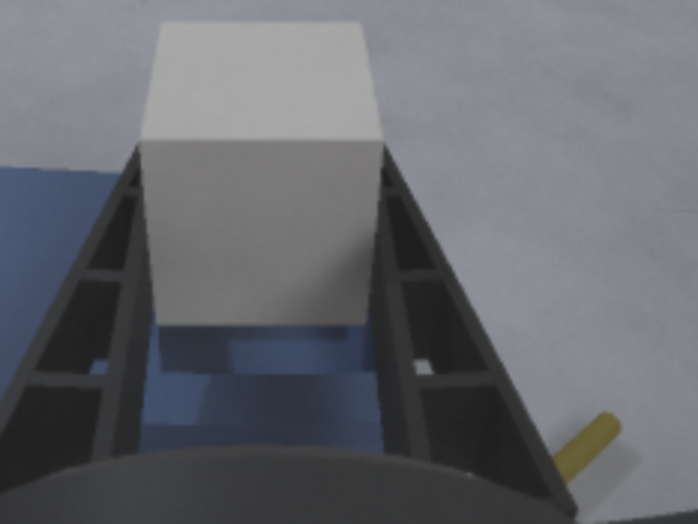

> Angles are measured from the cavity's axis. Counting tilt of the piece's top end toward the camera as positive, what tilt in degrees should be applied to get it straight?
3°
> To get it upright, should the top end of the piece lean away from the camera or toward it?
toward
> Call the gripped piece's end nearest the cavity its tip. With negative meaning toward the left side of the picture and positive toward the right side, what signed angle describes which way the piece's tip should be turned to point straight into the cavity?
-8°
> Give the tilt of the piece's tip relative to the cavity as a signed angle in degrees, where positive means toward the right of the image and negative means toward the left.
+8°
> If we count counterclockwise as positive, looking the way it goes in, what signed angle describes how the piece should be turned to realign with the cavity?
6°
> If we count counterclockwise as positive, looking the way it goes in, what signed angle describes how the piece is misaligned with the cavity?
-6°
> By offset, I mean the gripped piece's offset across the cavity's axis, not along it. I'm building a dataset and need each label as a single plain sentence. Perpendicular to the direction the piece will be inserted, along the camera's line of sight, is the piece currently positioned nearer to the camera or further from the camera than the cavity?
It is positioned nearer to the camera.
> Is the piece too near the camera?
Yes
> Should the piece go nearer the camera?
No
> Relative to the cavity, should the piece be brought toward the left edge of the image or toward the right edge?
It should be brought toward the right edge.
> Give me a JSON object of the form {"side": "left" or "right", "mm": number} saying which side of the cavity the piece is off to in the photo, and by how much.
{"side": "left", "mm": 1.6}
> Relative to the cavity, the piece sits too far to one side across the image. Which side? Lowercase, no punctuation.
left
